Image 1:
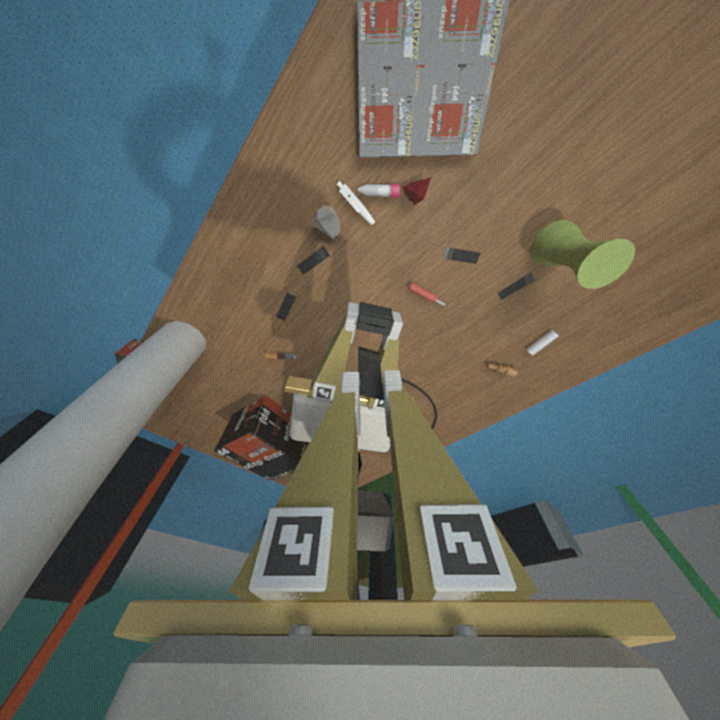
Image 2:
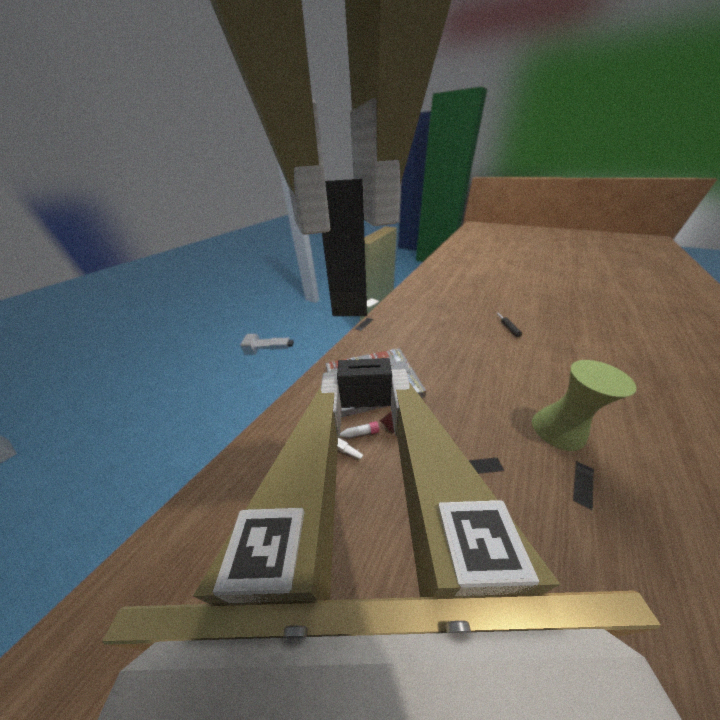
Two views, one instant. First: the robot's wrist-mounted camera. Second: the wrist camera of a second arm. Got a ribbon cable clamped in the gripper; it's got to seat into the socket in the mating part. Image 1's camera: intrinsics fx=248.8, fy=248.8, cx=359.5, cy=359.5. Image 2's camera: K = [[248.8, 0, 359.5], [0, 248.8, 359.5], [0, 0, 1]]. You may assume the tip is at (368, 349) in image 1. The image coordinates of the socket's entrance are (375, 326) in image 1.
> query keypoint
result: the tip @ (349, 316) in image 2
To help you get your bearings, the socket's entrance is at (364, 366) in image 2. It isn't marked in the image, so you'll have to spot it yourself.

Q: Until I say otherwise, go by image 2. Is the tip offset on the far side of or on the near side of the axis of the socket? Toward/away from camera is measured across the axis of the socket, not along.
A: Near side

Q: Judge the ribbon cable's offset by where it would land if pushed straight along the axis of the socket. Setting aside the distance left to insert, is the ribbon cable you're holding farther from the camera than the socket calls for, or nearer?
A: Nearer

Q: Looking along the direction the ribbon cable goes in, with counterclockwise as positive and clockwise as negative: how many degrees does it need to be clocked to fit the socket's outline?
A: 6°

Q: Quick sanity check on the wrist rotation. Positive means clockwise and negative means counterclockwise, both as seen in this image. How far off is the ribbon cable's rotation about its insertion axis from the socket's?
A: 6°

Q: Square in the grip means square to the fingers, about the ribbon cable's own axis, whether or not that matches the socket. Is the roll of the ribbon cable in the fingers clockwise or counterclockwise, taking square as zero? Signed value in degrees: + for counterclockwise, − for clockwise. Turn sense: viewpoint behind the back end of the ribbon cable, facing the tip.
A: -22

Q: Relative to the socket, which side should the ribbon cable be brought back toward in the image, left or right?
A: Right

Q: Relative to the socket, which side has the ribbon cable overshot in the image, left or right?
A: Left

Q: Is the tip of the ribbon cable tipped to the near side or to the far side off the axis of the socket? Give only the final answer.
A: Near side

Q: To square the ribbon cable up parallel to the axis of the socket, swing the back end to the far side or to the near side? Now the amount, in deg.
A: Near side, 3°
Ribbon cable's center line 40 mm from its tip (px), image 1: (371, 393)
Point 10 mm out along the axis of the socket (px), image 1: (375, 333)
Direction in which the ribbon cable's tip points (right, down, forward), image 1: [0.00, -0.57, 0.82]
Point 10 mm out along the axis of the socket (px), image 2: (363, 349)
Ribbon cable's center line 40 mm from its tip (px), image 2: (339, 192)
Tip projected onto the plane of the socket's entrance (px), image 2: (354, 369)
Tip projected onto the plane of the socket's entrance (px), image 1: (368, 326)
